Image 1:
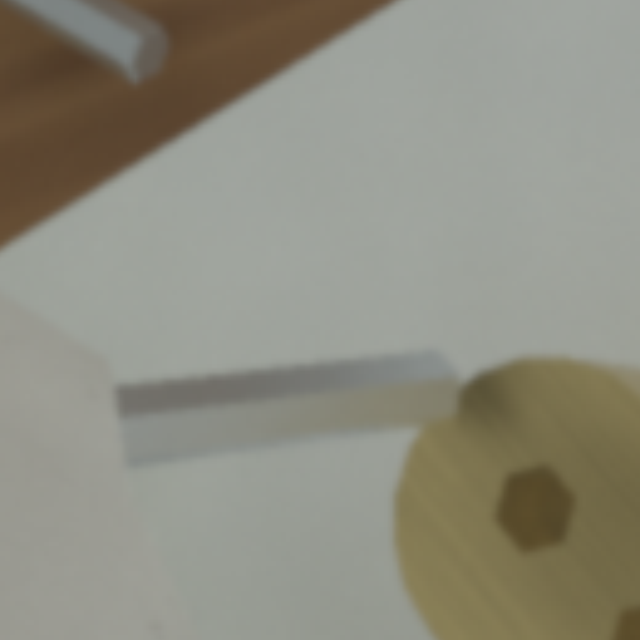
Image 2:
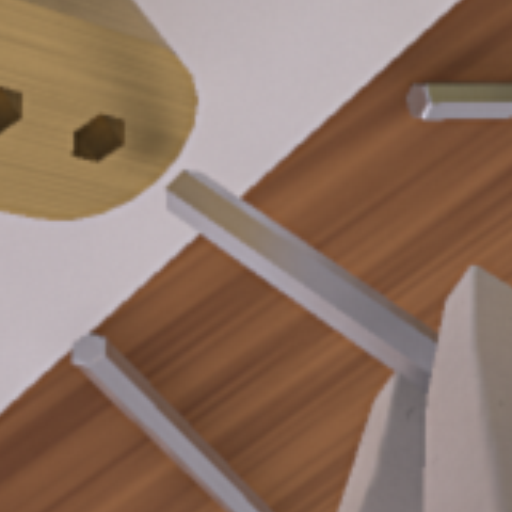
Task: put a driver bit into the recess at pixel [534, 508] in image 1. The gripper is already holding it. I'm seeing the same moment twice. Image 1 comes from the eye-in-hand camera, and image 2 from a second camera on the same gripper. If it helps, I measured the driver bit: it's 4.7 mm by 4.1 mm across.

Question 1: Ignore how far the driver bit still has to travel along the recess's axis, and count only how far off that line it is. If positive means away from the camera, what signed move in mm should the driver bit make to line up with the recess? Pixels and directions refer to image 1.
-6 mm

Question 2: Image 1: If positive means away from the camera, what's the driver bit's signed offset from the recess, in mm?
+6 mm

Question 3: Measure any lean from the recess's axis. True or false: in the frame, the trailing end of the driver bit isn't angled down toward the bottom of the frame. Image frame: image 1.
False

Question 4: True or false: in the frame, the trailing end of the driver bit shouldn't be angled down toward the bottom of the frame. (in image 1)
True

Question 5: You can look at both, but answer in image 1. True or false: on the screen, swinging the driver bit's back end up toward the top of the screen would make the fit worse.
False

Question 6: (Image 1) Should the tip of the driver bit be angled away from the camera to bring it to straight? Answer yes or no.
yes

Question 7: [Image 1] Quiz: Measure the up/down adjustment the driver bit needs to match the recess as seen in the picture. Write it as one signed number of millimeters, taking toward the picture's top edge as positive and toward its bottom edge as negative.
-7 mm

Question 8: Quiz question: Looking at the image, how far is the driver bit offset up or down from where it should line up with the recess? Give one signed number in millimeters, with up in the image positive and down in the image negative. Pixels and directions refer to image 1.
+7 mm

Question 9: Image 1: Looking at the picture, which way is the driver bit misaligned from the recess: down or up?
Up
